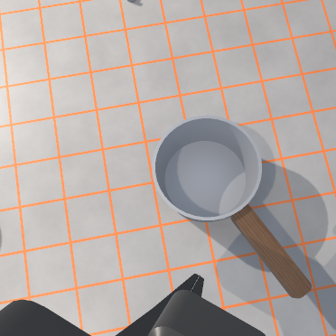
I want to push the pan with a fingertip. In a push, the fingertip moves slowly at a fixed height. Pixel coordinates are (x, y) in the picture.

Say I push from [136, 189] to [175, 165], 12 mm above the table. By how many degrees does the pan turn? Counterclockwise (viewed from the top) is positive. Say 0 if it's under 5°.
-14
